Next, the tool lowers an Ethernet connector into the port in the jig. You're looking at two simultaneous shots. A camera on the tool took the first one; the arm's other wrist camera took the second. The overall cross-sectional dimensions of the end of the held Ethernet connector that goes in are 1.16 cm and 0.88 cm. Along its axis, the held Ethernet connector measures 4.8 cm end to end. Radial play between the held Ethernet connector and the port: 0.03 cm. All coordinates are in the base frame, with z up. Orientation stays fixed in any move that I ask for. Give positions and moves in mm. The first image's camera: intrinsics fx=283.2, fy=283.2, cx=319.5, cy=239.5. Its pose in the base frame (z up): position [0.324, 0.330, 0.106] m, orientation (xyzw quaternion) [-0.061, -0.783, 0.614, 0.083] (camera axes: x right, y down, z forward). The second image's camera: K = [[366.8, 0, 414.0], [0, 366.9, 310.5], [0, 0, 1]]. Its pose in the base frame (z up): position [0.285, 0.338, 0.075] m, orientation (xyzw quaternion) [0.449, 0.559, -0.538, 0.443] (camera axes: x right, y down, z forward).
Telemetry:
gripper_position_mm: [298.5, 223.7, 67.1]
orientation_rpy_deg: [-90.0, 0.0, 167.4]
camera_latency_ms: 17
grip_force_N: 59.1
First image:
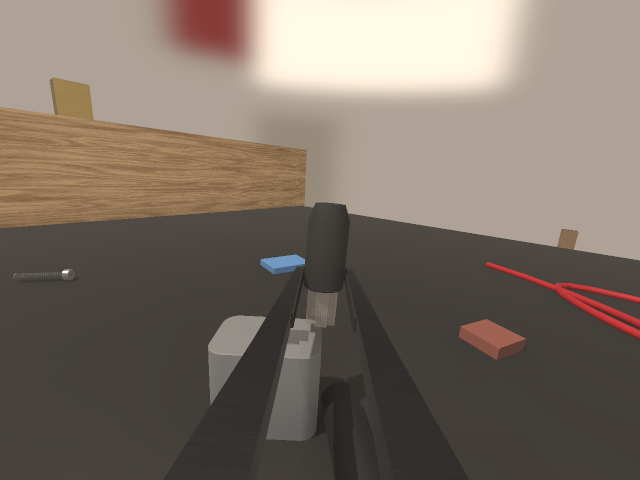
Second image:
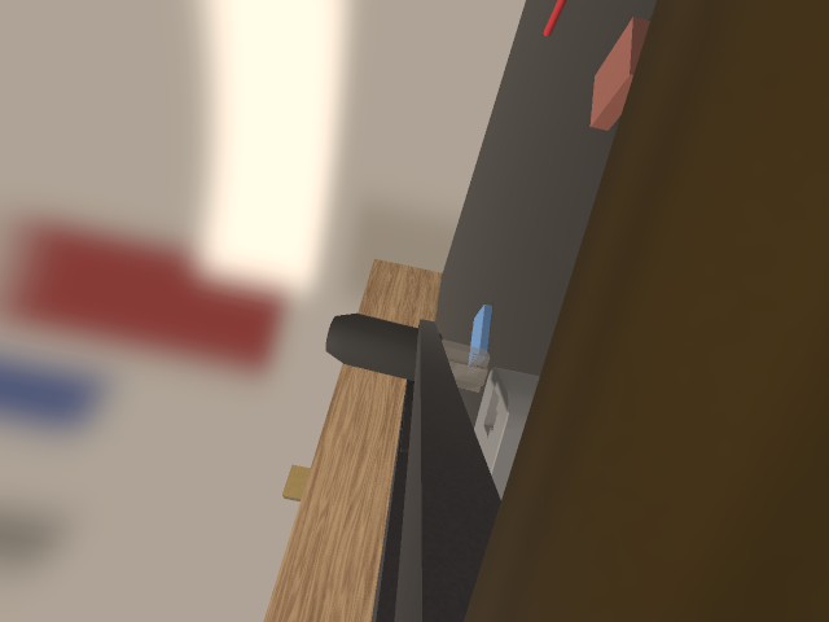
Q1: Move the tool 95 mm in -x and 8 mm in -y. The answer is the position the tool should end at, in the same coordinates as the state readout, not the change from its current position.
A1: [203.5, 215.7, 67.1]
